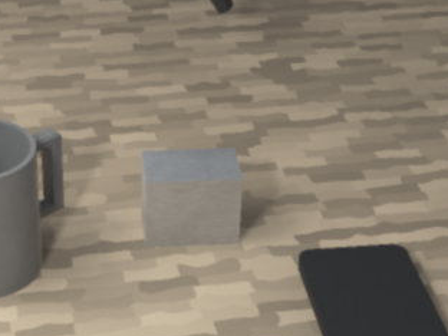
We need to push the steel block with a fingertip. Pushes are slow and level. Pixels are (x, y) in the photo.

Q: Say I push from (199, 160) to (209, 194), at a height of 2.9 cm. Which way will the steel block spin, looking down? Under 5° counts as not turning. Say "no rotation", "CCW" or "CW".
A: CW
